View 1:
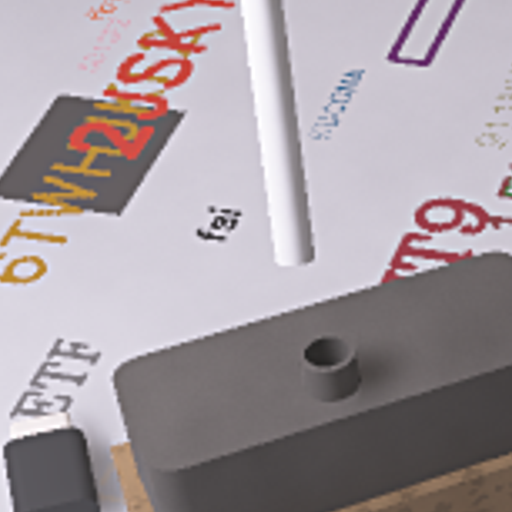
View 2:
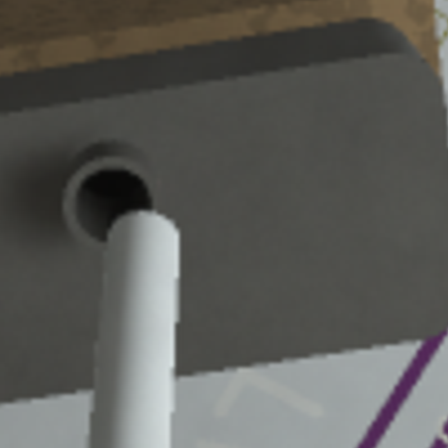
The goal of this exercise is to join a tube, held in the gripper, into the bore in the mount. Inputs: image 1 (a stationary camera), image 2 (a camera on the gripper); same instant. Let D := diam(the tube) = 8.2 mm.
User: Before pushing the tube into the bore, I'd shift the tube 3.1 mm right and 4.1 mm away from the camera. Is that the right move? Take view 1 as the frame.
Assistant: No. Tilt the tube's rear end 3° left and 20° toward the camera, pivoting on its tip. Then make that move, and push it straight in.
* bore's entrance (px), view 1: (326, 352)
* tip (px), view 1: (295, 259)
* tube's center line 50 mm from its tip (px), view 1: (266, 32)
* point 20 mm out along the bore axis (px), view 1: (315, 286)
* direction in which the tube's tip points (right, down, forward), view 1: [0.03, 0.91, 0.42]
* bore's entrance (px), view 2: (113, 205)
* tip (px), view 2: (143, 241)
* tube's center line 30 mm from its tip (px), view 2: (131, 412)
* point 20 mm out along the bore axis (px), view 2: (114, 247)
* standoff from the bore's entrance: 32.0 mm
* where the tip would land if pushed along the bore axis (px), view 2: (138, 175)
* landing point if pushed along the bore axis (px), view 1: (315, 366)
